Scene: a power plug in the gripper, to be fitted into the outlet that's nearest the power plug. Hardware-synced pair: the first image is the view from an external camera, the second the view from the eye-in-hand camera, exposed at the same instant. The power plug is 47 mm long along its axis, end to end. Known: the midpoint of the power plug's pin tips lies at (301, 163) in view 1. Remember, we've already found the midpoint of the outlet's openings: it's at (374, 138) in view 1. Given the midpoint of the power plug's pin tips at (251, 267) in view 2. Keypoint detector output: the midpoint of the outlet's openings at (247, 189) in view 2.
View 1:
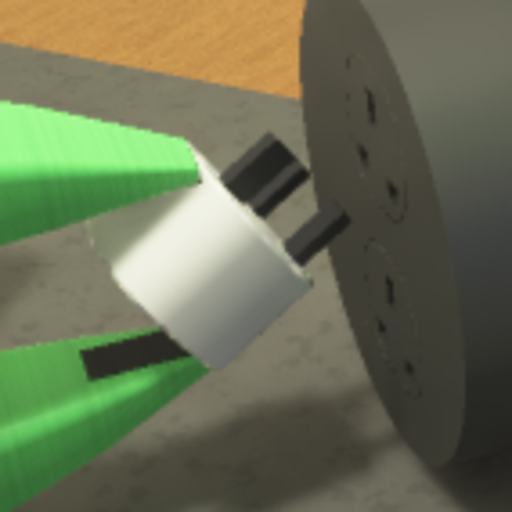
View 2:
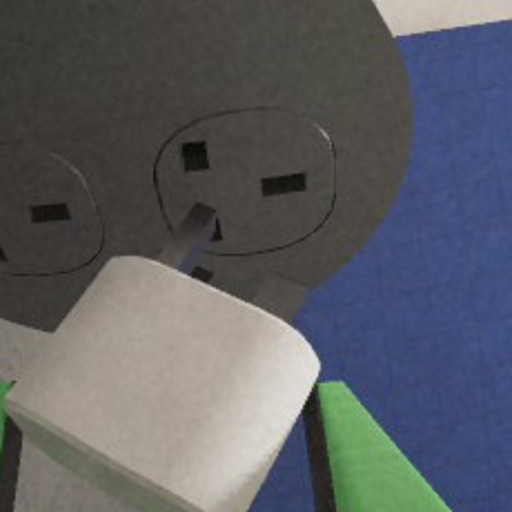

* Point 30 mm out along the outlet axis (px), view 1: (250, 165)
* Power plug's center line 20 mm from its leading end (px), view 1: (236, 221)
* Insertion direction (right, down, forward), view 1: [0.93, -0.24, 0.27]
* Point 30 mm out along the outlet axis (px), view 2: (263, 310)
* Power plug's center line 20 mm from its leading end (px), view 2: (199, 354)
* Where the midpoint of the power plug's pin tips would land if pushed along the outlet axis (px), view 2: (242, 196)
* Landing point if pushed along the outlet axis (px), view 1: (377, 146)
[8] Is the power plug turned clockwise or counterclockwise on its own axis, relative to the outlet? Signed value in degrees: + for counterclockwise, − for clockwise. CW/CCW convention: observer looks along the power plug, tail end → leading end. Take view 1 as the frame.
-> -10
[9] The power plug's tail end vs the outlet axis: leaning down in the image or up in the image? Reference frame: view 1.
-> Down
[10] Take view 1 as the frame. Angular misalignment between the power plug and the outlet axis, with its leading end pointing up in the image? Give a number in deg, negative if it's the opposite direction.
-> 29
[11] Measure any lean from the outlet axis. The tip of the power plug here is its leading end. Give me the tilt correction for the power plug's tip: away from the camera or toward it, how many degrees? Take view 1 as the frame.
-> Away from the camera, 12°
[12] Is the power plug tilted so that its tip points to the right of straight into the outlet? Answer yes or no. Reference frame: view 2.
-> yes
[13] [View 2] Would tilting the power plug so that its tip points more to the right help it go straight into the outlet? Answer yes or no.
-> no
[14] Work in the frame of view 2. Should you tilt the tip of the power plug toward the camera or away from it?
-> away
